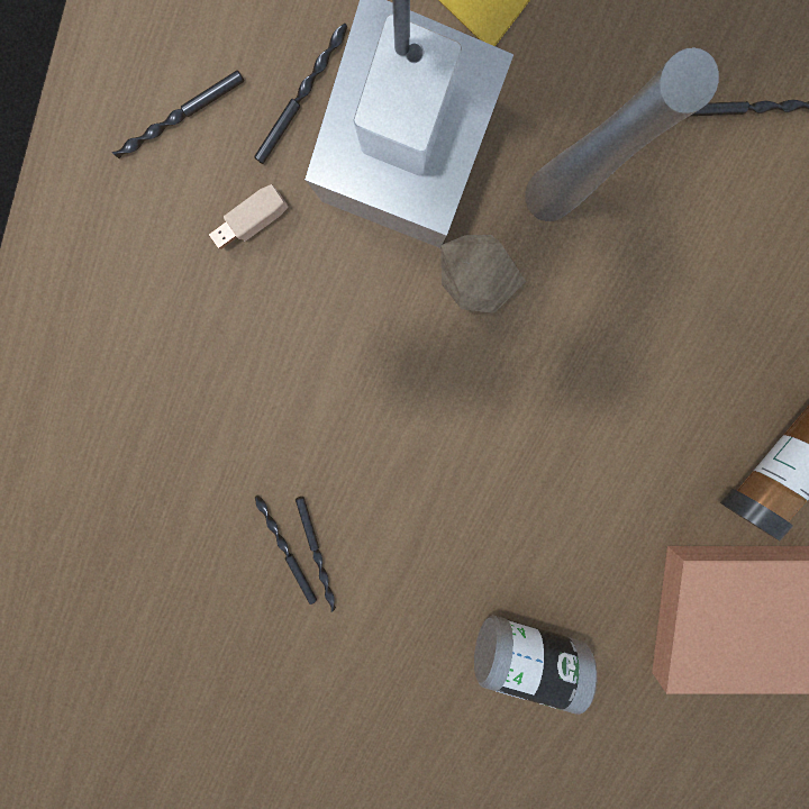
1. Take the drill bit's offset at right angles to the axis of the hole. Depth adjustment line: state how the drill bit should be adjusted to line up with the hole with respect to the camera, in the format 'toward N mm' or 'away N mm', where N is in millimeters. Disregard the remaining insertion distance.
toward 1.3 mm

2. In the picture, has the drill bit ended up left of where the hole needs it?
Yes

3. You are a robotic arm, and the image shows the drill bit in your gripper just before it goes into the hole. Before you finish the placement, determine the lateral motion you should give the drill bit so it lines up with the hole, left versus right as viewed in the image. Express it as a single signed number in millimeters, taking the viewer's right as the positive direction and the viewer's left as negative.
+4.4 mm
